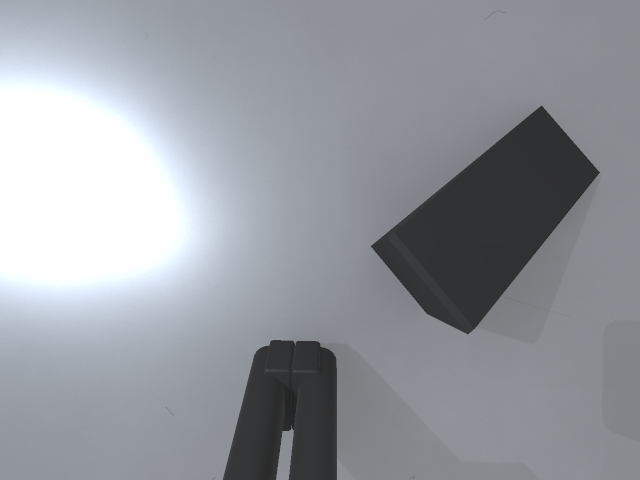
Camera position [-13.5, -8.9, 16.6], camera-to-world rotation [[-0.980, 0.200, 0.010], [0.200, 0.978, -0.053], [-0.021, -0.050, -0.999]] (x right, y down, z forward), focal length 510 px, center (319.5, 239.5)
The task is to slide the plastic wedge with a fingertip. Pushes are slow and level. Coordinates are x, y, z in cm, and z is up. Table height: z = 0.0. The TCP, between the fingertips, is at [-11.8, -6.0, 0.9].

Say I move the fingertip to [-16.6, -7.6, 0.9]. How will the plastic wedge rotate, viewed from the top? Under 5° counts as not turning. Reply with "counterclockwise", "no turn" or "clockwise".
counterclockwise
